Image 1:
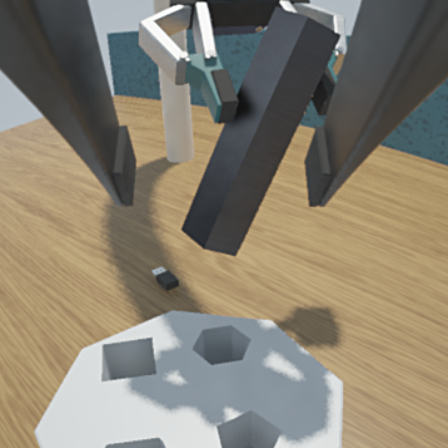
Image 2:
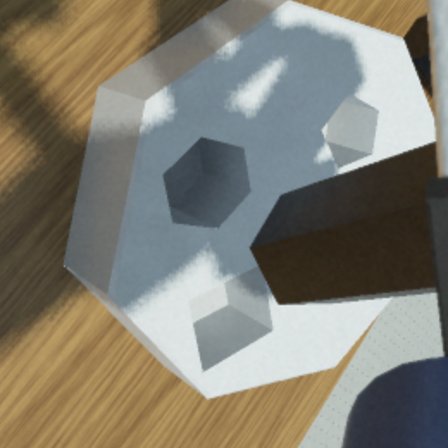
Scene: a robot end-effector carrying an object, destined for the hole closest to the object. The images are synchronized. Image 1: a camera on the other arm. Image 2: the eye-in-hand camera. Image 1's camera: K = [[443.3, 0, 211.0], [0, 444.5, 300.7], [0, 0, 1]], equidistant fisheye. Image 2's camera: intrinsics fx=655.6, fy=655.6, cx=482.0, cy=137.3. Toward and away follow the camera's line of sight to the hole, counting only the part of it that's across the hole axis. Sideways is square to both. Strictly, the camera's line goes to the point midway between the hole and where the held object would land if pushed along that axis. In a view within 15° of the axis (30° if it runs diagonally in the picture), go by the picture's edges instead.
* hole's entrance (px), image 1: (221, 344)
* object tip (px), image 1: (212, 237)
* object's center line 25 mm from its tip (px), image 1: (228, 201)
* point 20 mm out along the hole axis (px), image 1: (220, 322)
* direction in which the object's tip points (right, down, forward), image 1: [-0.37, 0.78, 0.50]
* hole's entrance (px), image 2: (209, 184)
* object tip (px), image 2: (307, 249)
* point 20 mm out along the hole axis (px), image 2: (237, 195)
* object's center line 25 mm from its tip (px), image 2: (350, 240)
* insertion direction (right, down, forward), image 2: [-0.79, -0.19, 0.58]
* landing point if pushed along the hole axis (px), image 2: (184, 194)
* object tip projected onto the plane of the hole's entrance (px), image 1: (217, 333)

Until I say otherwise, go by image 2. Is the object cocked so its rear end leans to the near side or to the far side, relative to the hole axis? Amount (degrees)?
18 degrees to the near side

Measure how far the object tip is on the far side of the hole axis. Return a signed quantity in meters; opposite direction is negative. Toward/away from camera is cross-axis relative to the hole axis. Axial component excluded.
-0.008

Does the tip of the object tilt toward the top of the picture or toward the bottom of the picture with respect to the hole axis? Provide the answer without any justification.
down

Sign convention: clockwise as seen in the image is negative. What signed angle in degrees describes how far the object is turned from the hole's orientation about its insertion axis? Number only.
4

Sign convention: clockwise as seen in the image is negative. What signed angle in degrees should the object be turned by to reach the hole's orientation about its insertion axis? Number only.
-4
